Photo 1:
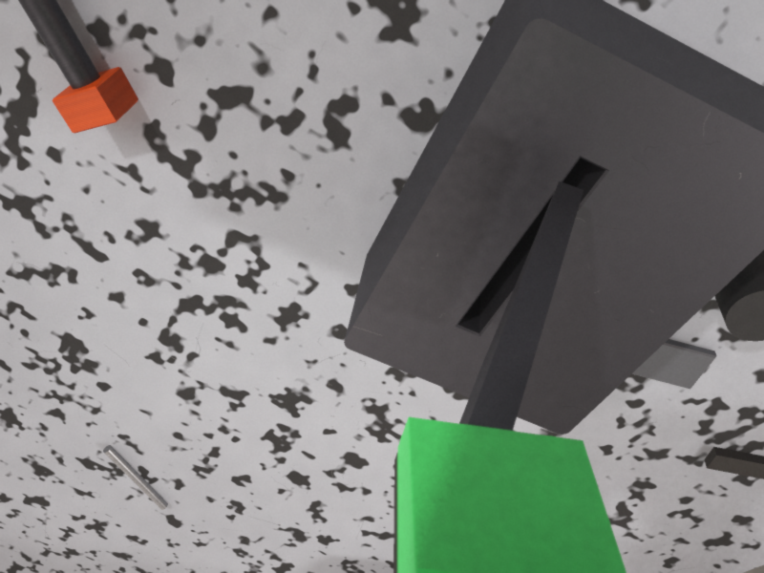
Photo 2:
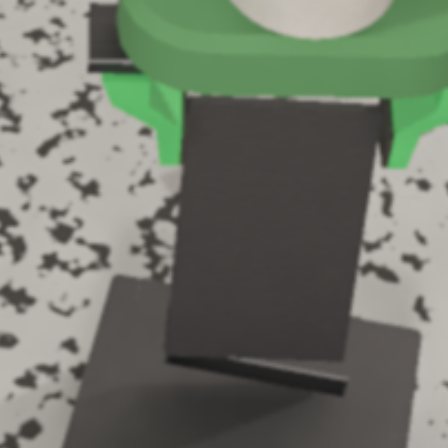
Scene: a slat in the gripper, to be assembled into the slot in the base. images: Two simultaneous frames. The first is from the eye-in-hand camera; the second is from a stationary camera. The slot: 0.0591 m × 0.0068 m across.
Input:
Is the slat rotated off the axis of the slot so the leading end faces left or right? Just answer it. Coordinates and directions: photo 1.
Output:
right
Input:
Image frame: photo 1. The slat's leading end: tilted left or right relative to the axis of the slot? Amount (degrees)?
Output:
12° right
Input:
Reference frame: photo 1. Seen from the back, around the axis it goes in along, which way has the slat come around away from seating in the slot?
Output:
Counterclockwise
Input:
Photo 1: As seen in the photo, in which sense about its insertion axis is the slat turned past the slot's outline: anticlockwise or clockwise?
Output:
anticlockwise
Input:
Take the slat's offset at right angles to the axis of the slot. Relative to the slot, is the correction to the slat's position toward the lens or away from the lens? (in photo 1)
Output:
Toward the lens
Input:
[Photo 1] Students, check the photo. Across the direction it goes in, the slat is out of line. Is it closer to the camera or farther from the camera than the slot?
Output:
Farther
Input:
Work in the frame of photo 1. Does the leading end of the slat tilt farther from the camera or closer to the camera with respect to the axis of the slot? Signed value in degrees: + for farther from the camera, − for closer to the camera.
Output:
7
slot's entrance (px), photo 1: (524, 256)
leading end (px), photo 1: (527, 287)
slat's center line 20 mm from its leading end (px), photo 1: (509, 335)
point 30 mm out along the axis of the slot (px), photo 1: (528, 339)
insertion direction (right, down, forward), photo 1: [0.13, -0.62, 0.77]
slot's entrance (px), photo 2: (255, 370)
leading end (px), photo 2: (253, 353)
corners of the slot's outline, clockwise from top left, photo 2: (169, 346), (346, 379), (343, 396), (164, 362)
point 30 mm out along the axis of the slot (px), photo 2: (262, 313)
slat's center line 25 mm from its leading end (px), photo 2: (261, 291)
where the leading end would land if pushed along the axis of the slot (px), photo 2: (251, 373)
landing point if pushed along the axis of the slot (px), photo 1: (525, 261)
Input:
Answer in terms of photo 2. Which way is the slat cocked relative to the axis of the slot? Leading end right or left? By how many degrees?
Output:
0°
